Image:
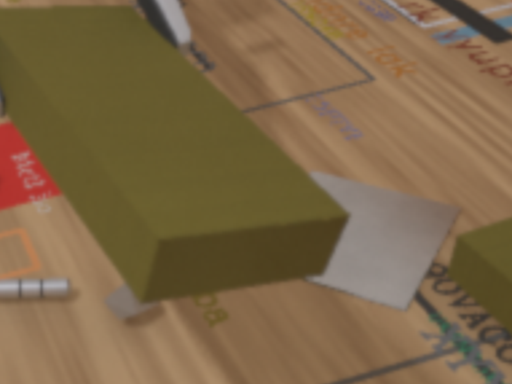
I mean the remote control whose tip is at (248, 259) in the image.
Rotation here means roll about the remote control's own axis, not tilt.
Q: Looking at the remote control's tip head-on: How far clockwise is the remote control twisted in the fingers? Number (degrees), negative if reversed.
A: 16

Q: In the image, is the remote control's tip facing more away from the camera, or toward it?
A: toward

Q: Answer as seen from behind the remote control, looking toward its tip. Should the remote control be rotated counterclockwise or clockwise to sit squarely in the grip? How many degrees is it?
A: 16° clockwise
